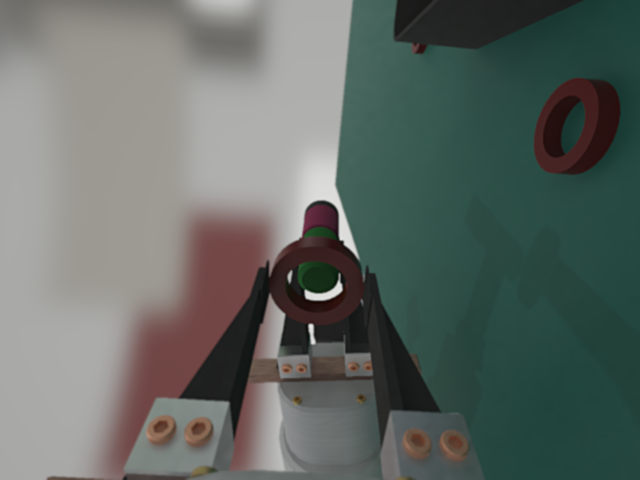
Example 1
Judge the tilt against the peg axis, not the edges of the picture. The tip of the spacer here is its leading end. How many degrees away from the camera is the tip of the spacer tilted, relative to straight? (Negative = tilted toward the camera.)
2.1°

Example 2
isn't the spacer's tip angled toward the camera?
no

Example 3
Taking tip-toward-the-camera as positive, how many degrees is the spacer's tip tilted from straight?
-2.1 degrees

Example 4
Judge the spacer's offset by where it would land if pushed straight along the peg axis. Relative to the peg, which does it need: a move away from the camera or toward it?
away

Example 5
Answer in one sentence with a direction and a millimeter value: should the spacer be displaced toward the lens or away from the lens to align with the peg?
It should be displaced 7 mm away from the lens.

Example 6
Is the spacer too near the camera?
Yes
